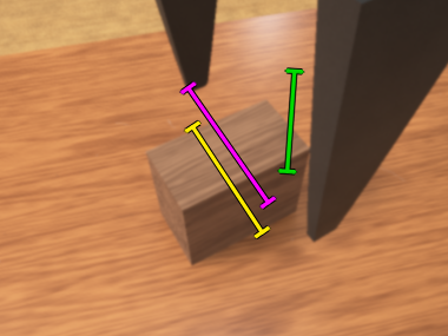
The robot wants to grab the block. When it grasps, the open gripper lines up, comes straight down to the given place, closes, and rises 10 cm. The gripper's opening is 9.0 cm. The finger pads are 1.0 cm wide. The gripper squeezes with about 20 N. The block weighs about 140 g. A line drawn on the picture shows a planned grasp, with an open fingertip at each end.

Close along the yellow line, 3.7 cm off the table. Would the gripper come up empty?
No
